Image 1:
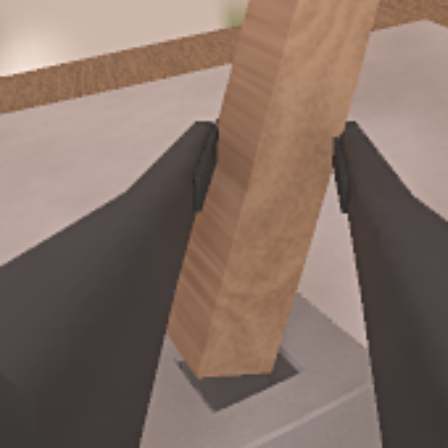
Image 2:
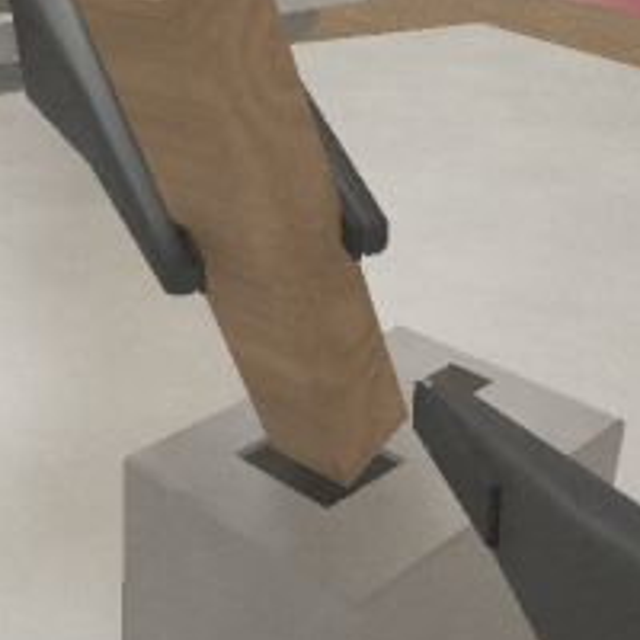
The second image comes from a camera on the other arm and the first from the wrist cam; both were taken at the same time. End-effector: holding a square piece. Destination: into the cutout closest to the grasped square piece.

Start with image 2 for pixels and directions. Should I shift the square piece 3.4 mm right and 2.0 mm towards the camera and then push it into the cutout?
Not yet. That move goes the wrong way. Tilt the square piece's tail end 17° right and 20° away from the camera, pivoting on its bottom. Move the square piece 3.4 mm left and 2.0 mm towards the camera. Then push it straight in.

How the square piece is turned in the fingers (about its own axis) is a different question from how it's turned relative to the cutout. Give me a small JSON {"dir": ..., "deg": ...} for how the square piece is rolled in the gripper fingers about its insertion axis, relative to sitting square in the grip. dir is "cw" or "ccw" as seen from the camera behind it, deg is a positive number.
{"dir": "ccw", "deg": 31}

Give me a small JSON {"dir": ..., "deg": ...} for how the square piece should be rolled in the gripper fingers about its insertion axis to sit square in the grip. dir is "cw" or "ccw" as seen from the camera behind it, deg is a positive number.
{"dir": "cw", "deg": 31}

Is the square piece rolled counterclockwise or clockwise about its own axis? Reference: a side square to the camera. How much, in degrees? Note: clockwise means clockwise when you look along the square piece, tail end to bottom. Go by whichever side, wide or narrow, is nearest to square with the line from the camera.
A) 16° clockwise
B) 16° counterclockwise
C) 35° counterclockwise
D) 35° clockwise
C
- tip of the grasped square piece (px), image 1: (216, 354)
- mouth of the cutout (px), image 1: (236, 365)
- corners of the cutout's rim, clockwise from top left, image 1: (178, 359), (255, 325), (299, 370), (214, 409)
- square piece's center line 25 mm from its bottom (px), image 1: (241, 262)
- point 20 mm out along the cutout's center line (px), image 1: (220, 300)
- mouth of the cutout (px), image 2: (320, 457)
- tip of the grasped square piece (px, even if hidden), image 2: (340, 434)
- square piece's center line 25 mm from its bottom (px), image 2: (306, 345)
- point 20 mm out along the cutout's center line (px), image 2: (327, 365)
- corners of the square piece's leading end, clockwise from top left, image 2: (333, 386), (405, 419), (348, 486), (277, 448)
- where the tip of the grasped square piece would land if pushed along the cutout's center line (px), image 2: (338, 453)
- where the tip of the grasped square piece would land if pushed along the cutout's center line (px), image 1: (220, 367)
